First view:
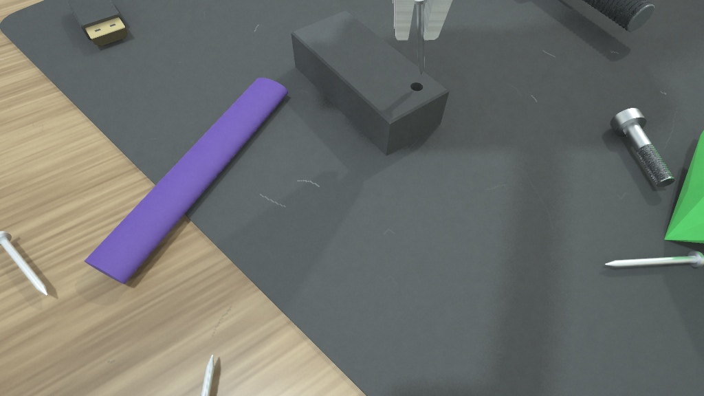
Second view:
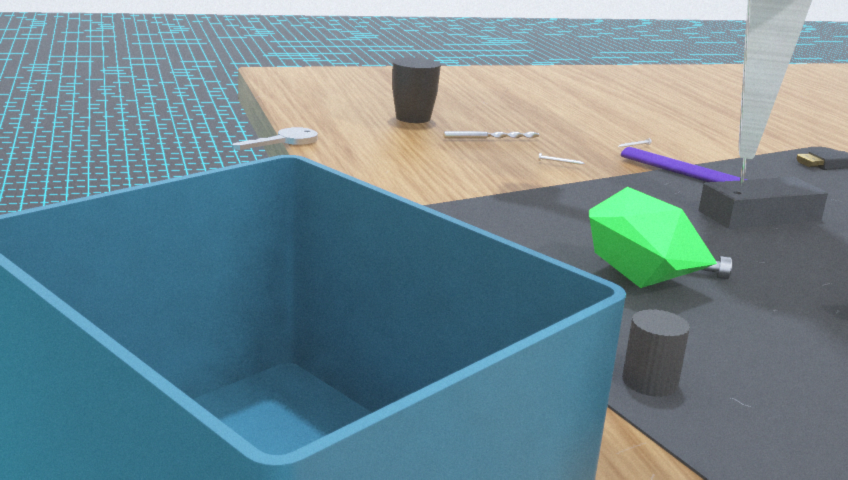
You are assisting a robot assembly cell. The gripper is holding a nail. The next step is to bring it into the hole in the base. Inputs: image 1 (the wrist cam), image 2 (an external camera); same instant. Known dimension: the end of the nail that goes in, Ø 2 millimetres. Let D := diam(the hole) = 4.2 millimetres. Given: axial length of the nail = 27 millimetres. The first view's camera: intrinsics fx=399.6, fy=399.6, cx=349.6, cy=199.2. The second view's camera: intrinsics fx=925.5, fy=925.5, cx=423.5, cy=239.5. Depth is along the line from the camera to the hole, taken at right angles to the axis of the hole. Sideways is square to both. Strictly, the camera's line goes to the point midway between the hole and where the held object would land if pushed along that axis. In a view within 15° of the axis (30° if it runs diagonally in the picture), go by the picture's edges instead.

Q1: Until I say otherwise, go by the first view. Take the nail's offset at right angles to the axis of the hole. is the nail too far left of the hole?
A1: no

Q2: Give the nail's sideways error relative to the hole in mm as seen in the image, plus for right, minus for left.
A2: +0.8 mm

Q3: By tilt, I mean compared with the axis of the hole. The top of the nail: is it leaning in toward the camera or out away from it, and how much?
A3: In toward the camera, 5.1 degrees

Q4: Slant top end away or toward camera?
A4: away

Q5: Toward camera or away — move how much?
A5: 1.2 mm toward the camera.

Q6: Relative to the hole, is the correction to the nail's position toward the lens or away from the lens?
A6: Toward the lens

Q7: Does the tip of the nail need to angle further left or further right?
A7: Further left

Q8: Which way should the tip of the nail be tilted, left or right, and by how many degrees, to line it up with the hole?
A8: Left, 9.0 degrees
